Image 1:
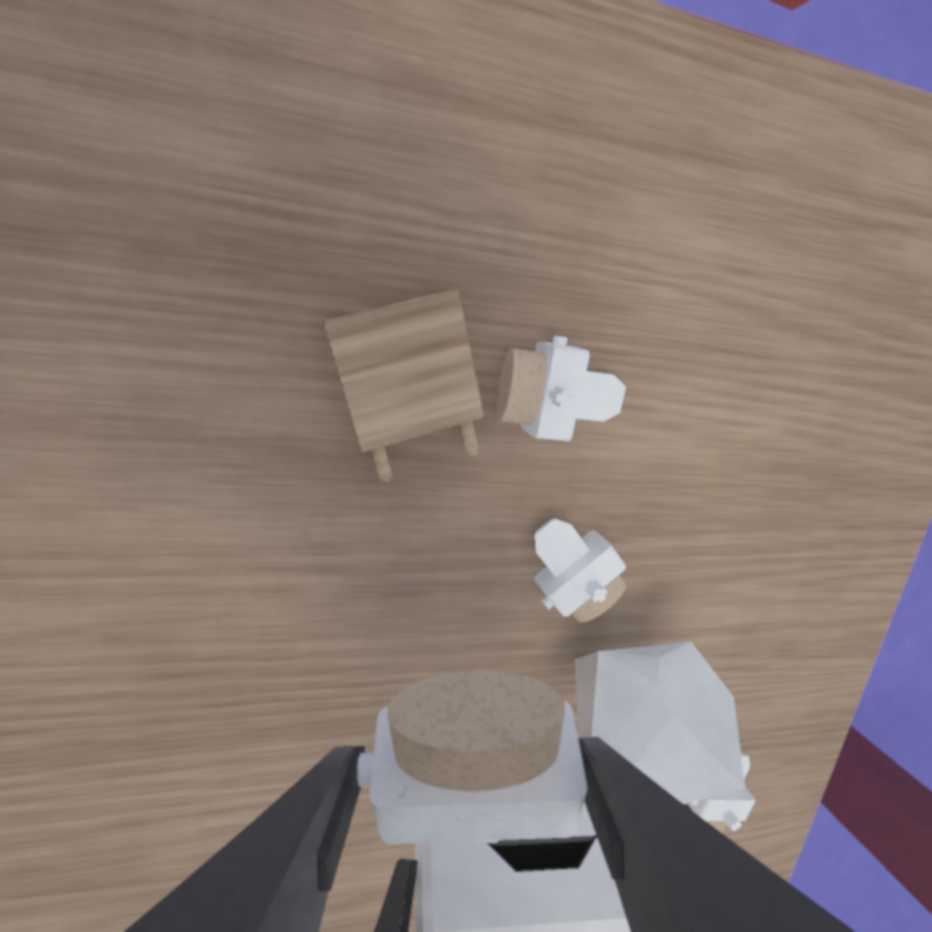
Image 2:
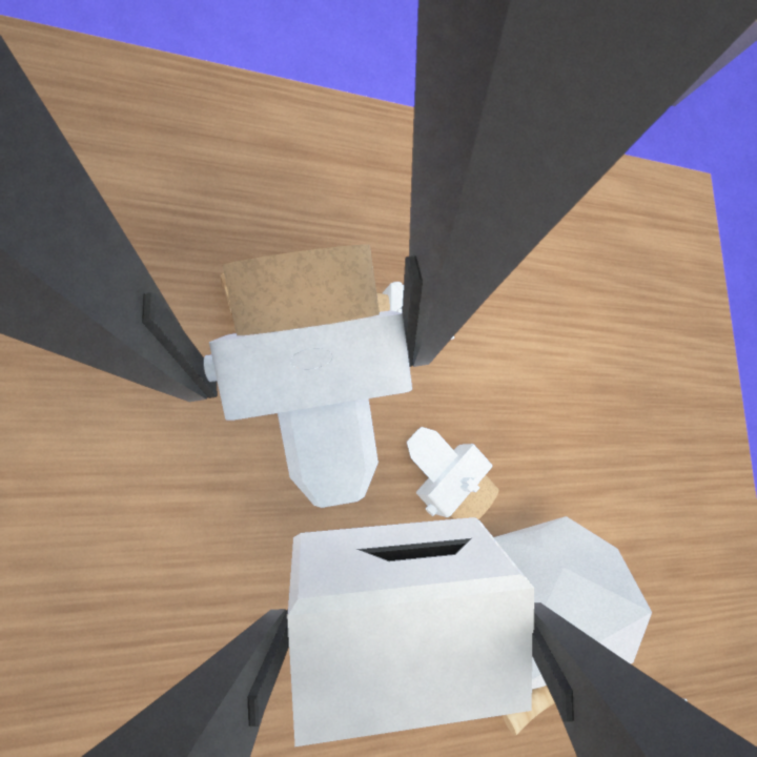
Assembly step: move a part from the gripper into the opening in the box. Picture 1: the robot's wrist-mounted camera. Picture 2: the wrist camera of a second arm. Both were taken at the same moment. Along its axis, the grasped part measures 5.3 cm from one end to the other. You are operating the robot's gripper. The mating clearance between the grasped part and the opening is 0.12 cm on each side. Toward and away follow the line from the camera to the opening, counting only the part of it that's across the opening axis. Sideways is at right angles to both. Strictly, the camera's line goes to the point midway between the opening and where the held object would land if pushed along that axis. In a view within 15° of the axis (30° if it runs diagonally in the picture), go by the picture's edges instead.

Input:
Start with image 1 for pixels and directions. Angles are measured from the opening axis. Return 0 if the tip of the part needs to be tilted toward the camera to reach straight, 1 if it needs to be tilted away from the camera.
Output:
0
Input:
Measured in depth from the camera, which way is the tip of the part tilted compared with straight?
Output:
Away from the camera
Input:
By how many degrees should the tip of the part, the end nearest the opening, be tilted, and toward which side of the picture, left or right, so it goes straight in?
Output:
5° to the left
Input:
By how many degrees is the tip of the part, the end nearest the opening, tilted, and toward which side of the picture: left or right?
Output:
5° to the right
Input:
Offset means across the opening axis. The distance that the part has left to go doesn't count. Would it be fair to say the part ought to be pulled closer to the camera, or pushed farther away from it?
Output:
pushed
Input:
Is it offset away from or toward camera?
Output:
Toward
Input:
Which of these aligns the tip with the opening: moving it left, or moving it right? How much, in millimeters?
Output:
right, 14.9 mm
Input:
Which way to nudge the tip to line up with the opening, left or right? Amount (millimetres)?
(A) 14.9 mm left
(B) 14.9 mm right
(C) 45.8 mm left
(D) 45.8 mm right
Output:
B
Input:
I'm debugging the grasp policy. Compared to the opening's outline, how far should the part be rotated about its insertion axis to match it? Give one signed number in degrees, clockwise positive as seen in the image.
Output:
-3°
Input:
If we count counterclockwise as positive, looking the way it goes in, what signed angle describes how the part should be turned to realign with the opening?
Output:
3°
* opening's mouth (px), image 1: [544, 853]
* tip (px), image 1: [477, 838]
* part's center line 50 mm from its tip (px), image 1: [476, 716]
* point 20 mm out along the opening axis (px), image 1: [561, 814]
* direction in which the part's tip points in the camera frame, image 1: [0.02, 0.80, 0.60]
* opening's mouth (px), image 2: [418, 550]
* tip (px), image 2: [339, 502]
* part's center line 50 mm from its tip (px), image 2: [299, 269]
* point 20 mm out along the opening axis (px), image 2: [417, 467]
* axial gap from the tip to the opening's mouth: 13.8 mm
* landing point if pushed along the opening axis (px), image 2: [341, 562]
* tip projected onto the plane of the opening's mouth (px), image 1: [471, 865]
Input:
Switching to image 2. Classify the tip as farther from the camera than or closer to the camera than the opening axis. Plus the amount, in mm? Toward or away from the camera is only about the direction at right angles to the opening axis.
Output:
closer, 4.0 mm
